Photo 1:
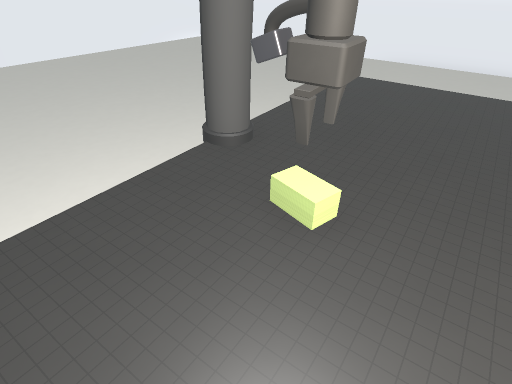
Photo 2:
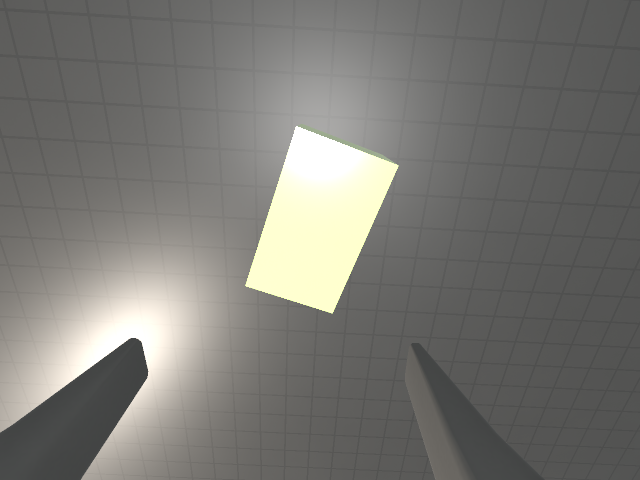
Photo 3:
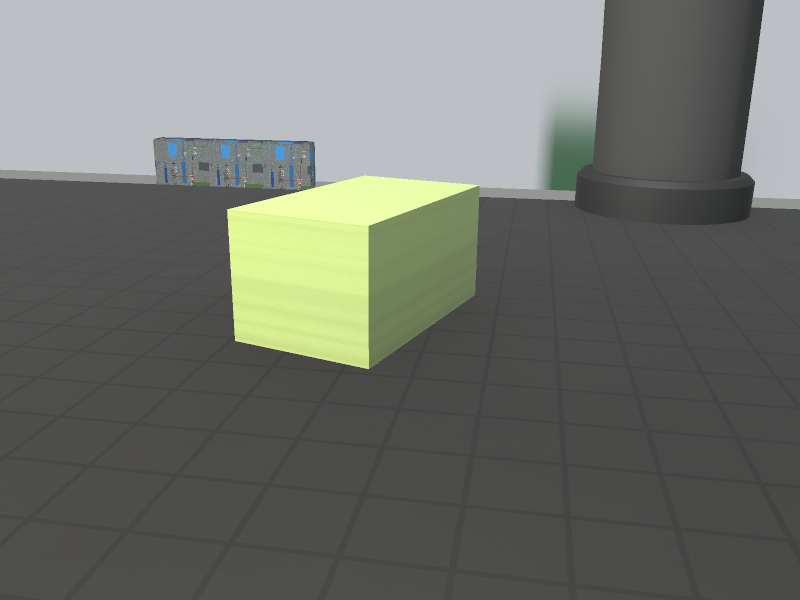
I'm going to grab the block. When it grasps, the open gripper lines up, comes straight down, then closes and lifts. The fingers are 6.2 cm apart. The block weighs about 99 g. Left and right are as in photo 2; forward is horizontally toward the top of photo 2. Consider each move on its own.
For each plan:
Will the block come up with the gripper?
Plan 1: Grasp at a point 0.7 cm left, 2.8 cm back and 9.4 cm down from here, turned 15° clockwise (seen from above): No
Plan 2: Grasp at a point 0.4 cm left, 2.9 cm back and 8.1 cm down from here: No
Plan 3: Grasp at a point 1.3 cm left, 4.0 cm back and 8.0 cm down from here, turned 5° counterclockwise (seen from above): No
